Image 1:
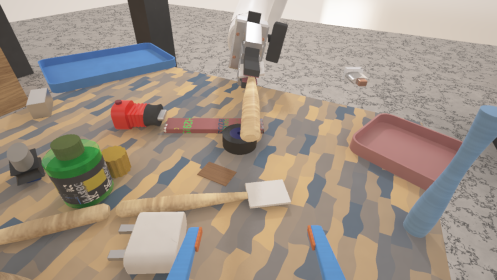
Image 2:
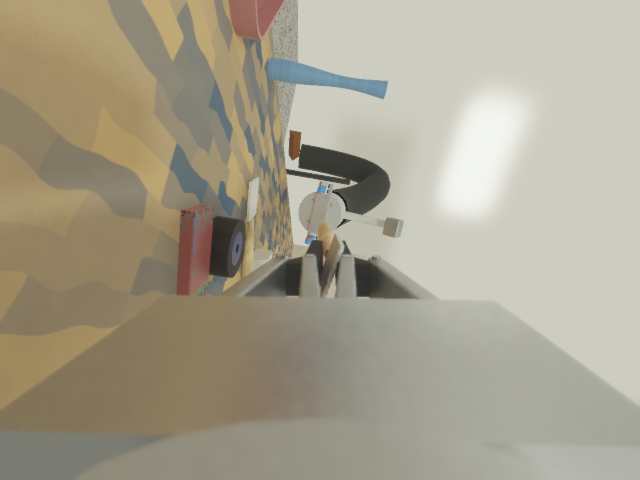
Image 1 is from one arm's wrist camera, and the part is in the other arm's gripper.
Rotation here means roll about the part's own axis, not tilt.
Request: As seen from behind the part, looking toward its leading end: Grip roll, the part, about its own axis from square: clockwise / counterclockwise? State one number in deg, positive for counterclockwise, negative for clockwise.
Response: -19

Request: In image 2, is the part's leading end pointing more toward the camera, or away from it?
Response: Away

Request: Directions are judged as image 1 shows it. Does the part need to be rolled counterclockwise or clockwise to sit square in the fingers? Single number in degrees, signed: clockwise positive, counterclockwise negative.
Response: 19

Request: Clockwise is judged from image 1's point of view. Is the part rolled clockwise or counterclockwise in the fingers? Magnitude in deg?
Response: Counterclockwise, 19°
